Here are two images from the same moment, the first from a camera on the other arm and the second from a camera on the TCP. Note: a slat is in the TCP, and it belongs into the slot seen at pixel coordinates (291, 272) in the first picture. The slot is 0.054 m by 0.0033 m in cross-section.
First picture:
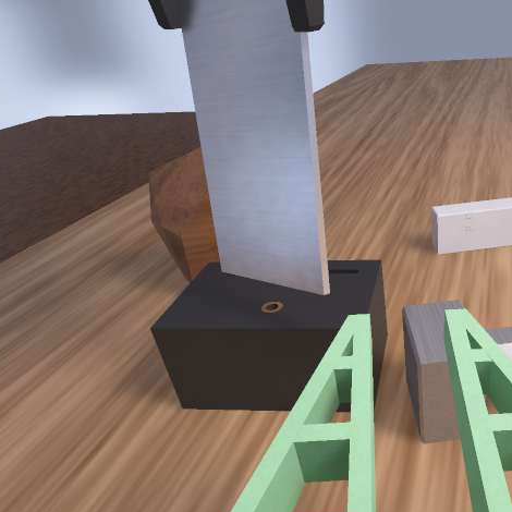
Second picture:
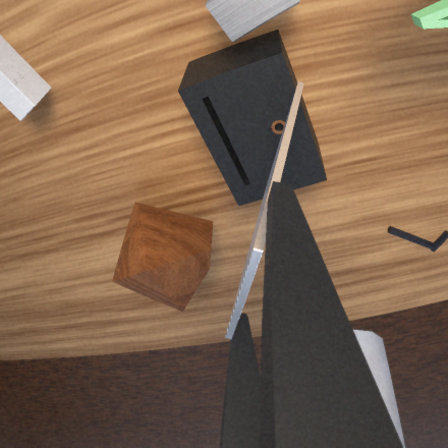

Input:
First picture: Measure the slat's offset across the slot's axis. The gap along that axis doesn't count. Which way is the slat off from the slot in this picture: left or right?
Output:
left

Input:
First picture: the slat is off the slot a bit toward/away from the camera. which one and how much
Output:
toward, 28.9 mm

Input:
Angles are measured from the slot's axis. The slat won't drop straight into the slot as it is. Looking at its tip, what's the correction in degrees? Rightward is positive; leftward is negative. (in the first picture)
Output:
+5°

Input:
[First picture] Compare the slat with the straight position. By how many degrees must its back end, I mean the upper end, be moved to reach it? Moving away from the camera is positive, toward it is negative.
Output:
-12°

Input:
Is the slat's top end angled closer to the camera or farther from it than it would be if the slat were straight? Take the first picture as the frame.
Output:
It's angled farther from the camera.

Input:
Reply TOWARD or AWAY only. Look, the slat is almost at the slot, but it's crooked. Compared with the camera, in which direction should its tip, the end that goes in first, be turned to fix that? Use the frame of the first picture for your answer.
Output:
AWAY
